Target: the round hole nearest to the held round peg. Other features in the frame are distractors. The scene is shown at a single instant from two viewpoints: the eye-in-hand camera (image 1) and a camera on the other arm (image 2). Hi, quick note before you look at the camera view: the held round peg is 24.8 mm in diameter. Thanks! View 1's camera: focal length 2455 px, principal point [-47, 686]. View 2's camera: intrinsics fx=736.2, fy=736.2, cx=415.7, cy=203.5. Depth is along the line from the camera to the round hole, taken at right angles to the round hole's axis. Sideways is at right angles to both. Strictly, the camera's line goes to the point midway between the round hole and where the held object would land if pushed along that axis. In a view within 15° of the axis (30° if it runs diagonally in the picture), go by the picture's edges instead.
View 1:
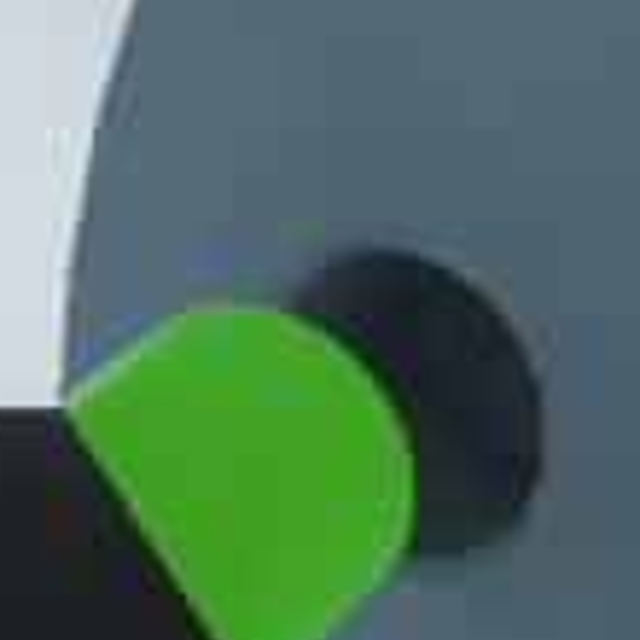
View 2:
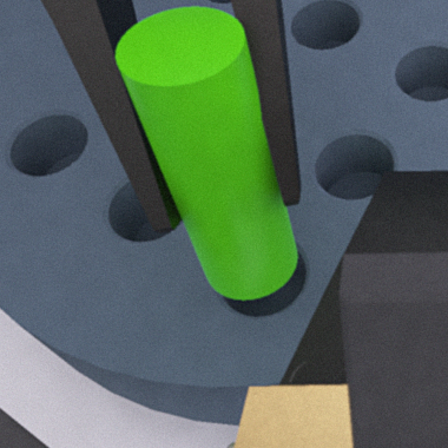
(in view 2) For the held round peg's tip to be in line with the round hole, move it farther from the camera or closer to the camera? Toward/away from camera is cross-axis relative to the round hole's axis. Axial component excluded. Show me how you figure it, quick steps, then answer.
View 2: leading end at [251, 260], round hole at [262, 274]
View 1: leading end at [261, 460], round hole at [392, 413]
Let g be the gap along the axis, d the offset away from view 2's camera, and s the offset to the right in view 2
s ≈ -0.9 mm
In view 2 it looks 4.6 mm out along the axis: 0.5 g + 0.87 d = 4.6
In view 1 it looks 9.9 mm out along the axis: 0.65 g - 0.69 d + 0.33 s = 9.9
Solving: g = 13.2 mm, d = -2.3 mm
Answer: Farther
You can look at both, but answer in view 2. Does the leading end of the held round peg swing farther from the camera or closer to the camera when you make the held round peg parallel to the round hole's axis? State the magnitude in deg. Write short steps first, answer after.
If it were straight, the held round peg would be seen about 31° from end-on
It's seen about 38° from end-on
Its rear end leans 38 - 31 = 7° farther from the camera, so its leading end points closer to the camera
Answer: Farther, 7 deg
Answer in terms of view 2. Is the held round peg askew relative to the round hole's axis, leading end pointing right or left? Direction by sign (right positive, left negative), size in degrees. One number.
-5
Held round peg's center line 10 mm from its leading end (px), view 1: [192, 519]
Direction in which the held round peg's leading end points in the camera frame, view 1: [0.58, -0.48, 0.66]
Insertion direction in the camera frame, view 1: [0.68, -0.40, 0.61]
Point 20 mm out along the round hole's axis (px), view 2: [245, 240]
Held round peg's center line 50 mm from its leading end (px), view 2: [207, 126]
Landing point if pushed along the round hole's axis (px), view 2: [262, 282]
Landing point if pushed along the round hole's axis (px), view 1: [365, 401]
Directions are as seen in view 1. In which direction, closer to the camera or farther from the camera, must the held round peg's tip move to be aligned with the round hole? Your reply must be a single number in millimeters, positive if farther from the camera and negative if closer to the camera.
-1.8
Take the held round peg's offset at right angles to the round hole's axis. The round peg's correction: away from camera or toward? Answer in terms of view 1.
Toward the camera.
